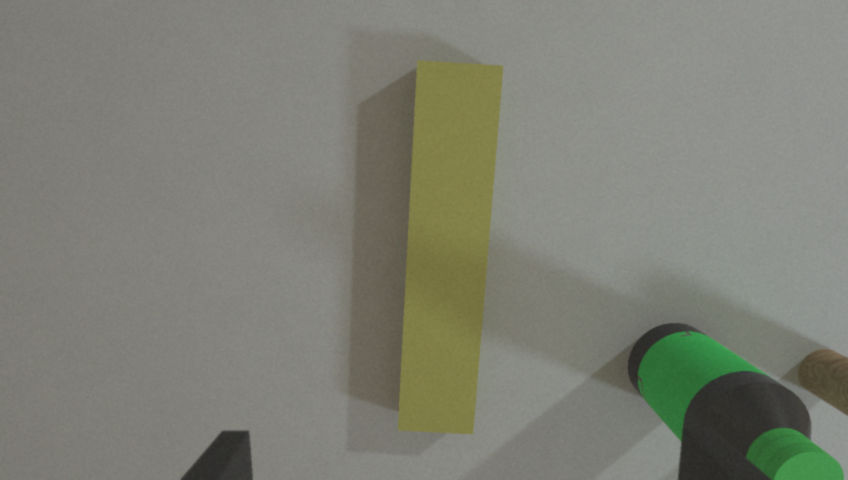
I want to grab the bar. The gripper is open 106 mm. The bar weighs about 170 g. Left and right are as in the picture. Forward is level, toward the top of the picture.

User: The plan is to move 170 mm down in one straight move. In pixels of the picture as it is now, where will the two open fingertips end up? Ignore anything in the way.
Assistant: (350, 283) and (532, 281)

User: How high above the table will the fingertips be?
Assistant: 7 mm

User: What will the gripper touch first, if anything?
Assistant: Nothing

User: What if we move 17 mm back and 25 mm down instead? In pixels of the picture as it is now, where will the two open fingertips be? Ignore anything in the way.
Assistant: (281, 465) and (631, 463)

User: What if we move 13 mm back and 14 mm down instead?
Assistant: (271, 474) and (650, 471)

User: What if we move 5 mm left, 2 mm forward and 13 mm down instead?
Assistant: (251, 427) and (638, 424)
